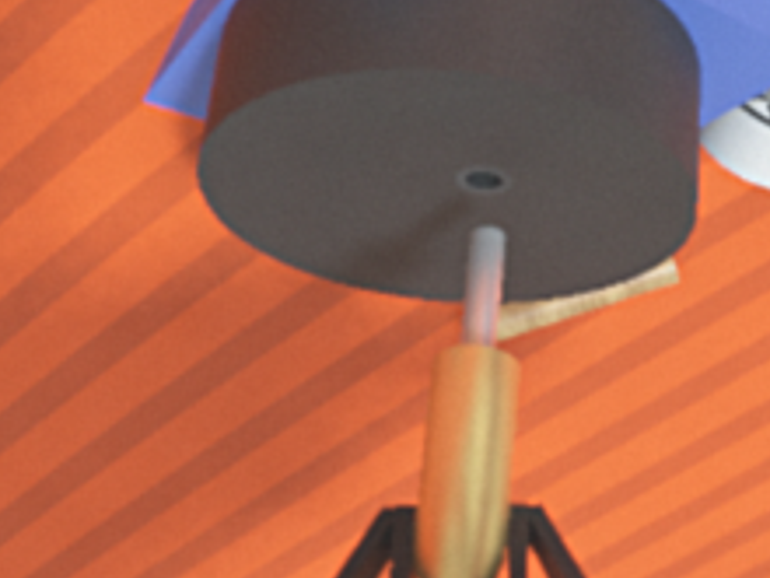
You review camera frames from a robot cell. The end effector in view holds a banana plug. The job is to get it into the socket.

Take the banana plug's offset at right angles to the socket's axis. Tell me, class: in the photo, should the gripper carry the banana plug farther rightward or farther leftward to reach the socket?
It should carry it farther leftward.
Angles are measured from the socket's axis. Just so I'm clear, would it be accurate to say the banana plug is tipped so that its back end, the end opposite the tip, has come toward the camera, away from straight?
Yes
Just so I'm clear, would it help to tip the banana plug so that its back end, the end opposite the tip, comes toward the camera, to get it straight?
No
